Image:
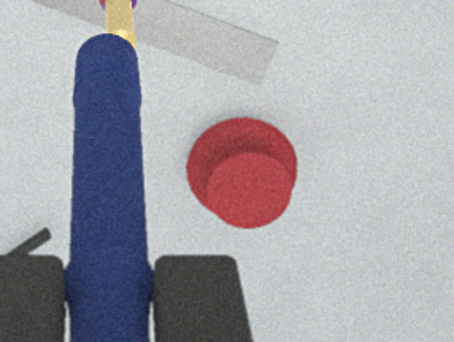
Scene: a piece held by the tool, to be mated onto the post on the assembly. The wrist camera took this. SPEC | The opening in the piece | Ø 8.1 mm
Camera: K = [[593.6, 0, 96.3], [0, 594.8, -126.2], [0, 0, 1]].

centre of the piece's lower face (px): [106, 61]
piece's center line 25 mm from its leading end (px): [107, 134]
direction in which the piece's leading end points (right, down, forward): [0.01, -0.24, 0.97]
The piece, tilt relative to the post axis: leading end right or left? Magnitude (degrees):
0°
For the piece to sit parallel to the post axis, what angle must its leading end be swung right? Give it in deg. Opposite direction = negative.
0
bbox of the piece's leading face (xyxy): [75, 32, 137, 88]
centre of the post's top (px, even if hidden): [121, 46]
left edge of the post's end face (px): [112, 47]
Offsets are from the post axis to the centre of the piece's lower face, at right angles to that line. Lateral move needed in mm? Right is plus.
3 mm
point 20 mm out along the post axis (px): [123, 90]
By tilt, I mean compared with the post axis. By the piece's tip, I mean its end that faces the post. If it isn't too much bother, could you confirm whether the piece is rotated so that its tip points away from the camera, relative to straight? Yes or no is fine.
No
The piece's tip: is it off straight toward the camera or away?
Toward, by 4°.
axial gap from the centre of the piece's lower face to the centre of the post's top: 0.010 m
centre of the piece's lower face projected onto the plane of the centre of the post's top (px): [106, 40]
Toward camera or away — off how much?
2 mm toward the camera.
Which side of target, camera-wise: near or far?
Near.
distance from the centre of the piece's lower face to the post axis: 0.004 m
